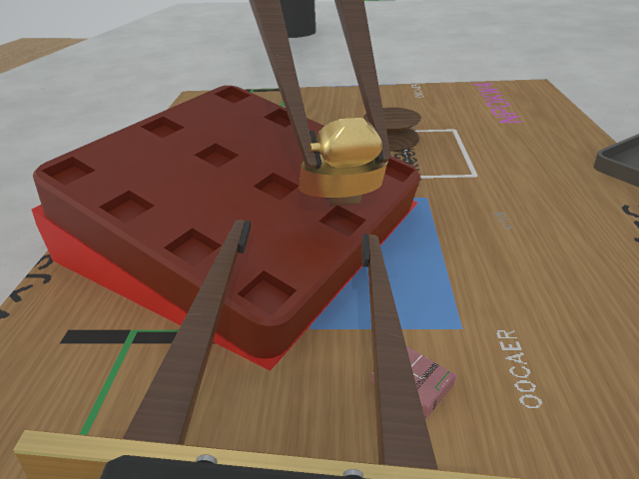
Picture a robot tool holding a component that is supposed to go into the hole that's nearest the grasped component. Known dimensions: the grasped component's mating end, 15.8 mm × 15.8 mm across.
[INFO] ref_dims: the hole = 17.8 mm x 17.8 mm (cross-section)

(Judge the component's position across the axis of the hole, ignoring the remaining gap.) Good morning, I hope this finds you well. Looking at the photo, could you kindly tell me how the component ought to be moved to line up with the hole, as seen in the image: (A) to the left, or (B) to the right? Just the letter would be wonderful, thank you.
B

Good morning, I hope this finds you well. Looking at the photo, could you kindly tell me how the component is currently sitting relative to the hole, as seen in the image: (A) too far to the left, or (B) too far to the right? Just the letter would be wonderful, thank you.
A

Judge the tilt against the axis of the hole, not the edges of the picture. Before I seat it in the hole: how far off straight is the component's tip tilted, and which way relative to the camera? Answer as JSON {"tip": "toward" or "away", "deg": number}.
{"tip": "away", "deg": 3}

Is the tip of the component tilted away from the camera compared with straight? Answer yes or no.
yes

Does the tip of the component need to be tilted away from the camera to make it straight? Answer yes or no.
no
